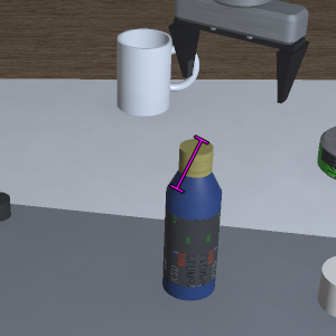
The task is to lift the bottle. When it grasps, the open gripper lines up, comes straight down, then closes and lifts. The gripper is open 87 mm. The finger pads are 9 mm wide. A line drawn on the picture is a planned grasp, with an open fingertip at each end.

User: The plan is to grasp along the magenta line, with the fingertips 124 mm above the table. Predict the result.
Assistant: It's held firmly, and lifts cleanly.
